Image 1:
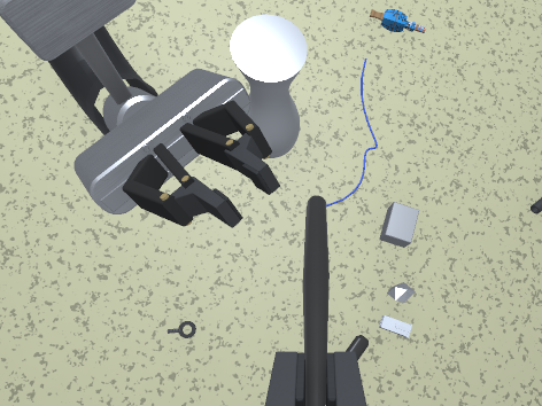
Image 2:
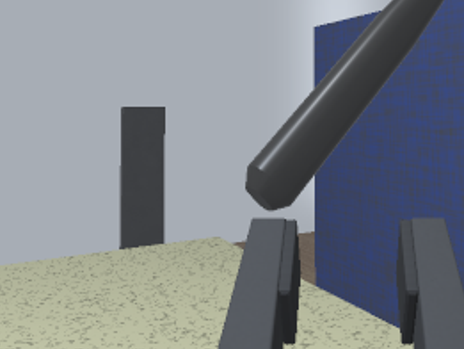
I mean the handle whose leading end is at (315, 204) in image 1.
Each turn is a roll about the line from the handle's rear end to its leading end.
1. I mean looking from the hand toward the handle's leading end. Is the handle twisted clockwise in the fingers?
yes

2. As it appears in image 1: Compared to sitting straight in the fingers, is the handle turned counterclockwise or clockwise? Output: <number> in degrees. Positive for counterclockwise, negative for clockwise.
-9
